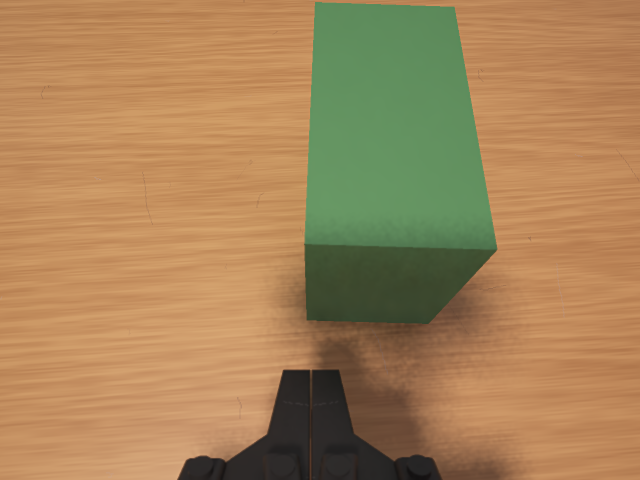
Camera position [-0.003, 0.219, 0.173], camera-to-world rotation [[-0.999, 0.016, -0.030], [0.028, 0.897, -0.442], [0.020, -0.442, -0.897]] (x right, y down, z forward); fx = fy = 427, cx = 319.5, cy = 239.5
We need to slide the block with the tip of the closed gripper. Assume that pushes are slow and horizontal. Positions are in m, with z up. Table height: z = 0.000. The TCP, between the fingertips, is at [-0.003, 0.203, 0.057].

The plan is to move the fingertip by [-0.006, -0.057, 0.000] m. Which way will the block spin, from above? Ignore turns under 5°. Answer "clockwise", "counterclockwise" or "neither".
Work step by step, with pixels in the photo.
The push goes from [311, 384] to [326, 196].
In the photo, it goes mostly up.
The center of mass is at [375, 174]. Projected to the push's height, it's at [383, 138].
The push's line passes left of the center of mass.
Pushing up, left of the center of mass, turns it clockwise.
Answer: clockwise

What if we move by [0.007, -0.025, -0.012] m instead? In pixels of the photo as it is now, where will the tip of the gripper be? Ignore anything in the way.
[287, 305]

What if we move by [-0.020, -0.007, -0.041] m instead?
[367, 378]

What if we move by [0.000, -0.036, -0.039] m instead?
[309, 297]
